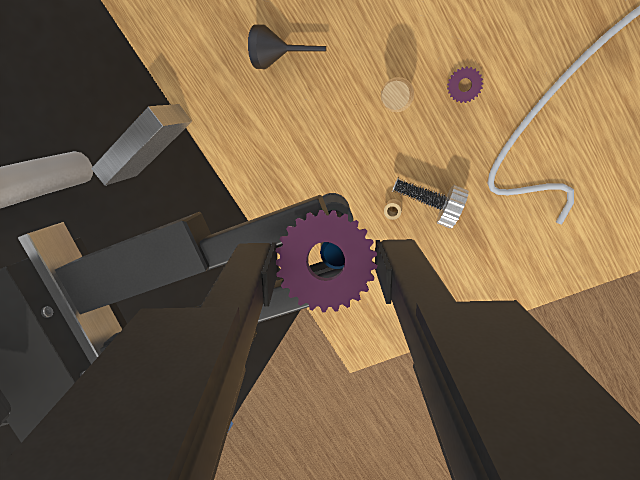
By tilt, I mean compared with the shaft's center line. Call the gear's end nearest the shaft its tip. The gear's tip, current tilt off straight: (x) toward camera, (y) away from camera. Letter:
y
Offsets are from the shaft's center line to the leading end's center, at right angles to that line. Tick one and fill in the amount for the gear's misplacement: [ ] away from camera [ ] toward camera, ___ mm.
Away from camera, 0.9 mm
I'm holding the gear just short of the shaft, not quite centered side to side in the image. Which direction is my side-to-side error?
Leftward.
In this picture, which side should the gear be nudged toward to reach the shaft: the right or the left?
It should be nudged toward the right.
